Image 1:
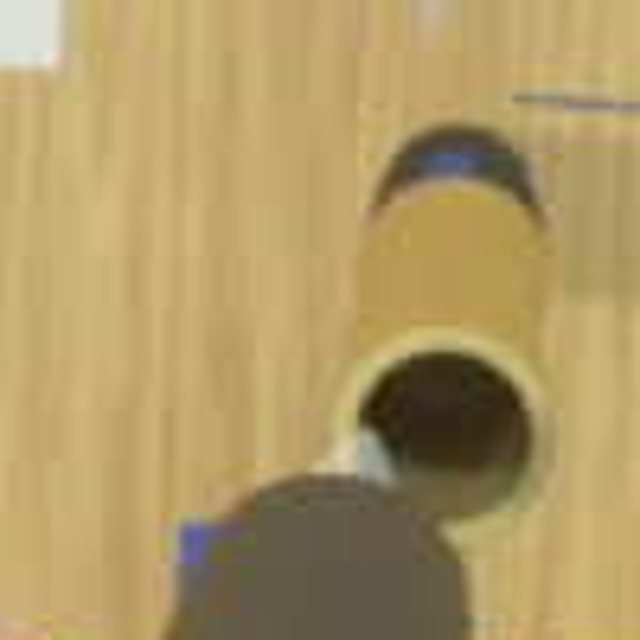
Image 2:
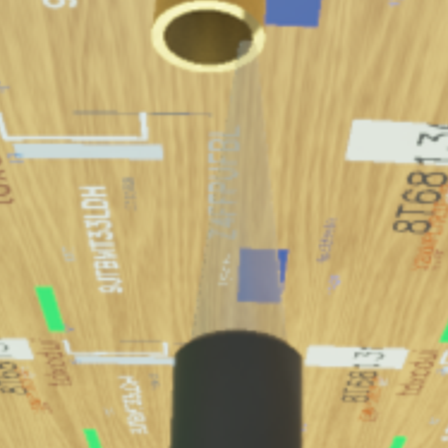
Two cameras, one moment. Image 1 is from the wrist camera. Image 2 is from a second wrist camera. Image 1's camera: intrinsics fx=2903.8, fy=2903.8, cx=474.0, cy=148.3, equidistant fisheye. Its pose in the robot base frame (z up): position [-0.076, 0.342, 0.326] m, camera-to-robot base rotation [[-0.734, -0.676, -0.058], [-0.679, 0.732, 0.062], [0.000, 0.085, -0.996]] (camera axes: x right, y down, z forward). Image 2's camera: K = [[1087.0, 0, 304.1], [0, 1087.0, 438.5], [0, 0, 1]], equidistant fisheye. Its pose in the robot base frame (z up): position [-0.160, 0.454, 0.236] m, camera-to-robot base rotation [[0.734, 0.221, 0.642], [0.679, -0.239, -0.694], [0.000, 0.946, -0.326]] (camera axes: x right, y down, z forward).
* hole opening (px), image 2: (208, 37)
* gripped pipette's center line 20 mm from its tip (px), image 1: (348, 512)
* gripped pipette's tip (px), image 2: (248, 45)
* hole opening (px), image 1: (443, 437)
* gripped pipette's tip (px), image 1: (362, 446)
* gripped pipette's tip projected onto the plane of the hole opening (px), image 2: (248, 35)
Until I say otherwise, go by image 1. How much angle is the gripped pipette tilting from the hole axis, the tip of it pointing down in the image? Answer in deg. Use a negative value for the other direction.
0
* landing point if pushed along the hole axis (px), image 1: (363, 441)
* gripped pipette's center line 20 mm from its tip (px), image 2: (243, 179)
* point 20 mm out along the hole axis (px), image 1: (439, 502)
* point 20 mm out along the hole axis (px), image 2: (200, 169)
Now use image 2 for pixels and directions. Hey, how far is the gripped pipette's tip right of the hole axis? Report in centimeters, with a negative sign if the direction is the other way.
0.50
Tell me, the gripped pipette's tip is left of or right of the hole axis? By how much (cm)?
0.50 cm right
